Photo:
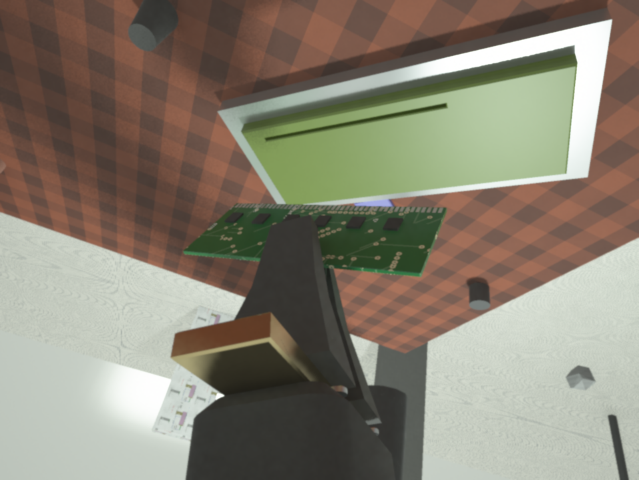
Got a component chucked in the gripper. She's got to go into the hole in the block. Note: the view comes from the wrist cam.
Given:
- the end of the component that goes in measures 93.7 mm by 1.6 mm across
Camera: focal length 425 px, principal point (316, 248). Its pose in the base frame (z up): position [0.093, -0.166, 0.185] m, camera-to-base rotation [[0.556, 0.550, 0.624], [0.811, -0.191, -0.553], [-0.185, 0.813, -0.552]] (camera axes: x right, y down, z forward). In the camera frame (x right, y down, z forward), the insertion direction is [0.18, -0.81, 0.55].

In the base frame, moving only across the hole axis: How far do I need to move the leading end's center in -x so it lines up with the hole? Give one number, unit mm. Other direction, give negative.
-4
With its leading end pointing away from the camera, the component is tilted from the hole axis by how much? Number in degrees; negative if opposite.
15
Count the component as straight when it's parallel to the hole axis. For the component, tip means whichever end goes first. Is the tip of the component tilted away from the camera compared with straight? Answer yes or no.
yes
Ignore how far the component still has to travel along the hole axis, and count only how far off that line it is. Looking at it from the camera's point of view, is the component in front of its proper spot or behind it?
front
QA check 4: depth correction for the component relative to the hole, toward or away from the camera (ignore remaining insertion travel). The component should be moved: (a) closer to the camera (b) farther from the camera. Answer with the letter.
b
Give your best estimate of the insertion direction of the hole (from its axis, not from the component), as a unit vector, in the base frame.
[0.00, 0.00, -1.00]
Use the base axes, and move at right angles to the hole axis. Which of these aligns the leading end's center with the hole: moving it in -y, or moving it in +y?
-y
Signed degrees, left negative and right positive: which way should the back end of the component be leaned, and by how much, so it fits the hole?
+16°
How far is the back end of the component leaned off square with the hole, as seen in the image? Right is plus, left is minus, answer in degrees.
-16°
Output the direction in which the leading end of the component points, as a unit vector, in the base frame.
[0.37, 0.05, -0.93]
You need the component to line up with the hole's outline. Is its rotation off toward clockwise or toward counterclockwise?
It's off toward clockwise.
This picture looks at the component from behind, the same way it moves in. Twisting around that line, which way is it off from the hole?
Clockwise.
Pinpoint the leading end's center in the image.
(329, 206)
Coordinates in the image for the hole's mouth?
(347, 124)
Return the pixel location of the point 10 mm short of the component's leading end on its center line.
(319, 219)
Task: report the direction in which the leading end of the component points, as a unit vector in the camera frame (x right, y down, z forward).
[0.42, -0.56, 0.71]
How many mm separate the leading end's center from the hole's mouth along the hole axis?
58 mm
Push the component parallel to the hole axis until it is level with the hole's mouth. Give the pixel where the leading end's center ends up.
(349, 115)
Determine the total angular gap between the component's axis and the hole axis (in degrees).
22°
